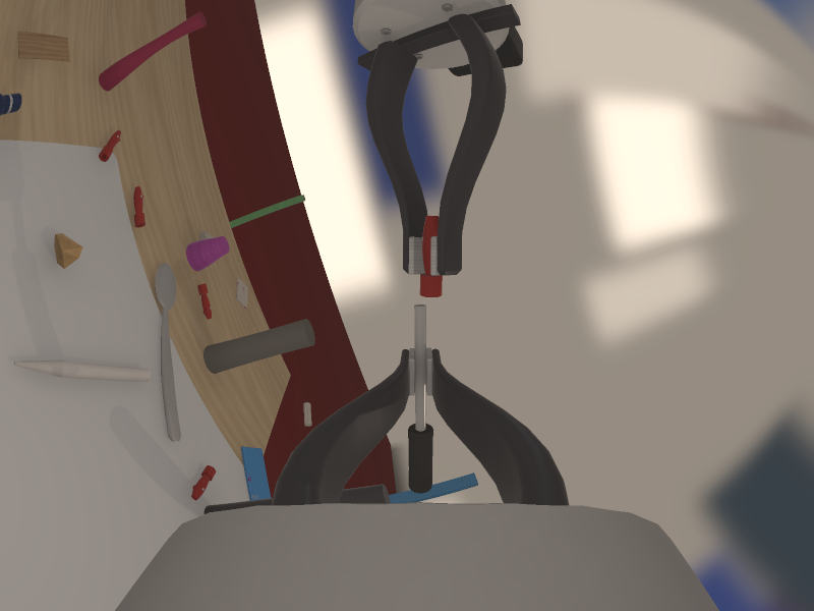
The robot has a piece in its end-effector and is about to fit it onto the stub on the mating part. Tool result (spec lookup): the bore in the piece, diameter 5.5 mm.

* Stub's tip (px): (420, 305)
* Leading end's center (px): (430, 295)
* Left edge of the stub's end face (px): (414, 305)
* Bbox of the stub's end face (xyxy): [414, 304, 426, 306]
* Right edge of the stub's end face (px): (426, 305)
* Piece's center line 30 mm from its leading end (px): (432, 225)
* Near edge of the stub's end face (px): (420, 306)
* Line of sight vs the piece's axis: 78°
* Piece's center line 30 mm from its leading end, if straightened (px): (430, 225)
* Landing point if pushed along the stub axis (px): (430, 305)

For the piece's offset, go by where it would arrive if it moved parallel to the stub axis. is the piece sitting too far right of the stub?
yes

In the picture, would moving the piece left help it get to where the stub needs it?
Yes

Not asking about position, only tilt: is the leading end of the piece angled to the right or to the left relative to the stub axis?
Left

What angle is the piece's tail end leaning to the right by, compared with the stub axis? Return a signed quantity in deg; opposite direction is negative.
+2

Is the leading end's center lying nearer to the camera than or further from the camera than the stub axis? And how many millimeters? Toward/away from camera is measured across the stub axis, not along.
Unclear from this view: probably between 8 mm nearer and 2 mm further. A closer look or another angle would help.
